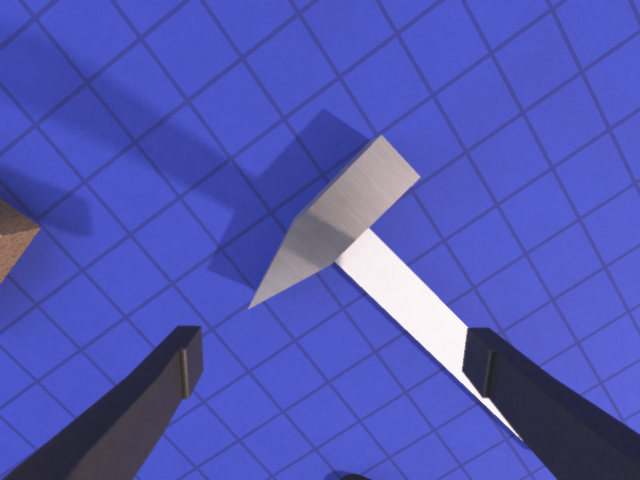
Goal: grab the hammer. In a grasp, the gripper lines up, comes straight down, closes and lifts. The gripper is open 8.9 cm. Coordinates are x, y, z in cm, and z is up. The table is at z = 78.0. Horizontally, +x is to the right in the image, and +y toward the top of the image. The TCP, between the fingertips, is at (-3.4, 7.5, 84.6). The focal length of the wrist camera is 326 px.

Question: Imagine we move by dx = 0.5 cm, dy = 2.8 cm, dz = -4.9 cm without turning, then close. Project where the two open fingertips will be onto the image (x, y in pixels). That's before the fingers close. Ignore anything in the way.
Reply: (243, 236) and (432, 239)

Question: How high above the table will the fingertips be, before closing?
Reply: 1.8 cm

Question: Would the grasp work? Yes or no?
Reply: Yes

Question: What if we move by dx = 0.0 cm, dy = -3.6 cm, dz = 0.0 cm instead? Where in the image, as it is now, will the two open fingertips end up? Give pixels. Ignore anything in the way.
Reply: (210, 438) and (454, 437)

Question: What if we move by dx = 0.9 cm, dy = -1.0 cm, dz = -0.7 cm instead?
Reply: (236, 362) and (477, 362)

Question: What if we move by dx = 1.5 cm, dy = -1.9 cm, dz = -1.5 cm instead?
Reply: (257, 371) and (478, 371)

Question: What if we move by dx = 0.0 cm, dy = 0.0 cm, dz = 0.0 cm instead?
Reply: (202, 348) and (462, 349)

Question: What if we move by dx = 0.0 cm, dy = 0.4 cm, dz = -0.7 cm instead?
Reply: (208, 327) and (455, 328)

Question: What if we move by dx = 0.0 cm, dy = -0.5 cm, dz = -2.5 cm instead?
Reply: (222, 328) and (435, 329)

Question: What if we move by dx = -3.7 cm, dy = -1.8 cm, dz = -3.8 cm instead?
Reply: (149, 342) and (343, 343)
